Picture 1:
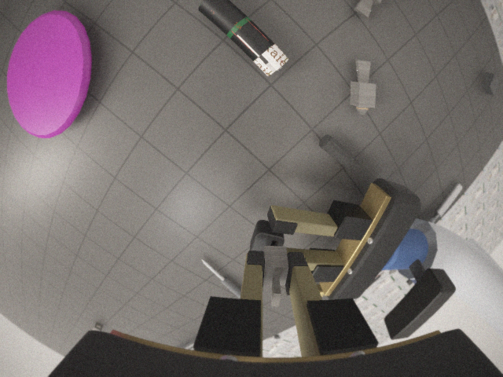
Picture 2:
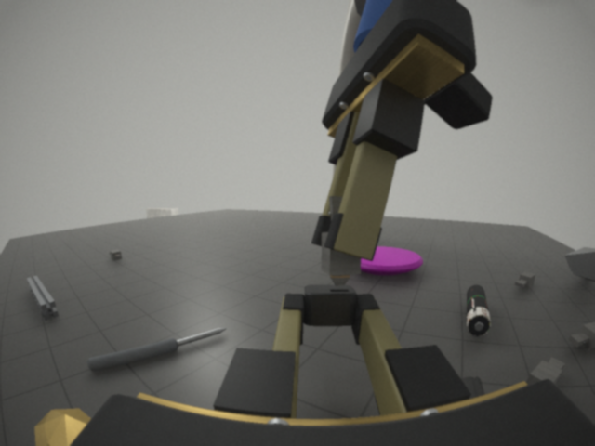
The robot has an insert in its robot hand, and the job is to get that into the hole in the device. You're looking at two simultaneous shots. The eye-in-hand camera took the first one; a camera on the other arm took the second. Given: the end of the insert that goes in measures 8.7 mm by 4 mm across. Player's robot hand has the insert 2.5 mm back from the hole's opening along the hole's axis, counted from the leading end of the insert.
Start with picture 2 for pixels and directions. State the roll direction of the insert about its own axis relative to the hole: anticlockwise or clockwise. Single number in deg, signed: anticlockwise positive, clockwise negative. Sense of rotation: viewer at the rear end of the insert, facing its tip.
13
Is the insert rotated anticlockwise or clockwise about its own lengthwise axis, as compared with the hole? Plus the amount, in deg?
Anticlockwise, 13°
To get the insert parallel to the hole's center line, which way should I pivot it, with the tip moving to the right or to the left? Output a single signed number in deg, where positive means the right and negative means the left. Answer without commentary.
0
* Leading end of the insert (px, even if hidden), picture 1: x=273, y=248
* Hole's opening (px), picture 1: x=273, y=246
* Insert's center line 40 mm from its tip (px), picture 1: x=276, y=298
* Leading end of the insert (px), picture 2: x=339, y=285
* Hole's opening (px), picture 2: x=339, y=290
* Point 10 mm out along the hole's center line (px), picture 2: x=340, y=269
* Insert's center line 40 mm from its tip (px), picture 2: x=341, y=200
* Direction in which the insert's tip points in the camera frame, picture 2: [-0.02, 1.00, 0.00]
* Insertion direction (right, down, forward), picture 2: [-0.02, 1.00, 0.00]
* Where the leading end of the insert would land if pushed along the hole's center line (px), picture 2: x=339, y=290
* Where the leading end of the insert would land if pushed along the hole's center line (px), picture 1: x=273, y=246
